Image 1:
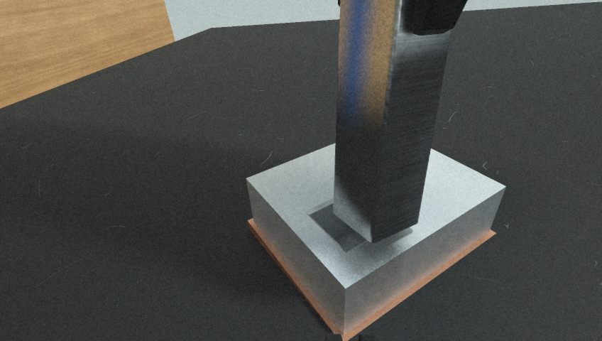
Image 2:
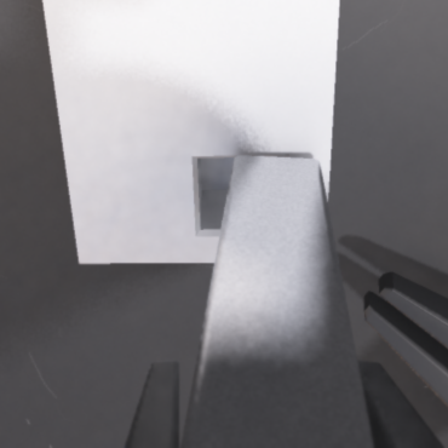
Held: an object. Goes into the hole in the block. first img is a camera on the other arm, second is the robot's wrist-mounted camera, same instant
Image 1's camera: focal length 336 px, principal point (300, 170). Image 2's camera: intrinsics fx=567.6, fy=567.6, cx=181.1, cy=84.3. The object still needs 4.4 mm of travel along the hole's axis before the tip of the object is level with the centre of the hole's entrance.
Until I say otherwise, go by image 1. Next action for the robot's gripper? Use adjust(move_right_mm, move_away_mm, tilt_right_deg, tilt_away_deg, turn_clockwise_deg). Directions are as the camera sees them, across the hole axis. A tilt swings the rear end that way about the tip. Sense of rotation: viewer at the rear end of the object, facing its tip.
adjust(-7.7, 3.7, 0, -9, -1)
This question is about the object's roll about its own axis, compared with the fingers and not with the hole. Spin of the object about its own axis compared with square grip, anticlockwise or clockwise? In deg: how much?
anticlockwise, 1 degree
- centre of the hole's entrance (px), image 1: (350, 216)
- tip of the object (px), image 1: (374, 216)
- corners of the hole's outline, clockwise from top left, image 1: (309, 212), (354, 190), (395, 221), (346, 249)
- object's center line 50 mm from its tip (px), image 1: (390, 54)
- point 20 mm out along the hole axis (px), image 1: (353, 169)
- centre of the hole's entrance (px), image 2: (240, 197)
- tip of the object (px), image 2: (275, 196)
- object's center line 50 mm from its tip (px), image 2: (275, 344)
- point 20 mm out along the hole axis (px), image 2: (245, 248)
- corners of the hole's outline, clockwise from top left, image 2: (197, 160), (284, 159), (282, 231), (200, 232)
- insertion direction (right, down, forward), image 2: [0.05, -0.37, 0.93]
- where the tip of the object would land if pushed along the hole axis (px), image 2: (273, 186)
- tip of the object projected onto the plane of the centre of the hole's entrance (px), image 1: (373, 226)
